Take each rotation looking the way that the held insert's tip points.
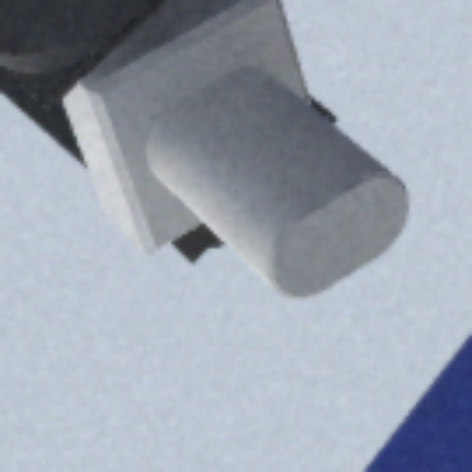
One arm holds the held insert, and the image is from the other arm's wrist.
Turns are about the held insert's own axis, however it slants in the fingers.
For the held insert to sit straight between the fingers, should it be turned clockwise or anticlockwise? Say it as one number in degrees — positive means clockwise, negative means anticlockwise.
18
